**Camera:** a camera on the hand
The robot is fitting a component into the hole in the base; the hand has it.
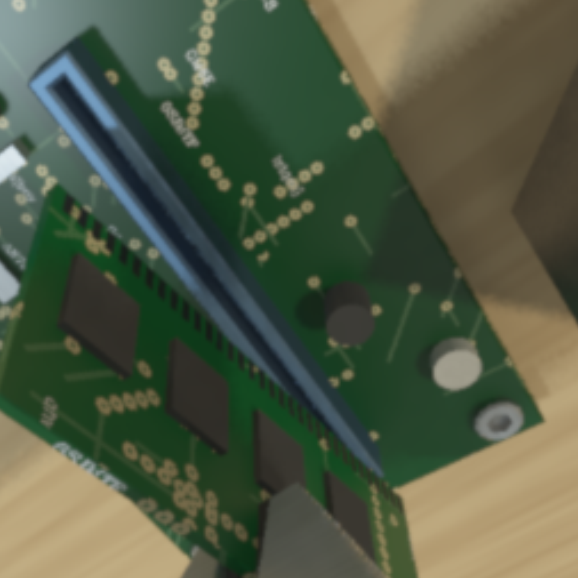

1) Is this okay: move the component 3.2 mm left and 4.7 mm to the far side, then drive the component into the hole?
Not yet. That move goes the wrong way. Swing the component's back end 2 deg left and 8 deg to the near side, pivoting on its leading end. Turn it 6 deg clockwise, as seen from its back end. Move the component 3.2 mm left and 4.7 mm to the near side. Then guide it straight in.
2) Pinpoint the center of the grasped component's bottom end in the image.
[254, 369]
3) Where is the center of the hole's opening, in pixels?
[231, 310]
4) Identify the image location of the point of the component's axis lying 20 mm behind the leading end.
[259, 489]
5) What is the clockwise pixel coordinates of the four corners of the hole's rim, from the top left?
[56, 95], [69, 85], [363, 470], [351, 476]
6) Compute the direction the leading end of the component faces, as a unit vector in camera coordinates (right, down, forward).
[0.01, -0.72, 0.70]
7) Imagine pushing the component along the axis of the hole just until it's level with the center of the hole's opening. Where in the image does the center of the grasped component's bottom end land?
[255, 342]
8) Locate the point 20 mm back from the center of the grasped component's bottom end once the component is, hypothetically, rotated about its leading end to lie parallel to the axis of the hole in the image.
[253, 471]
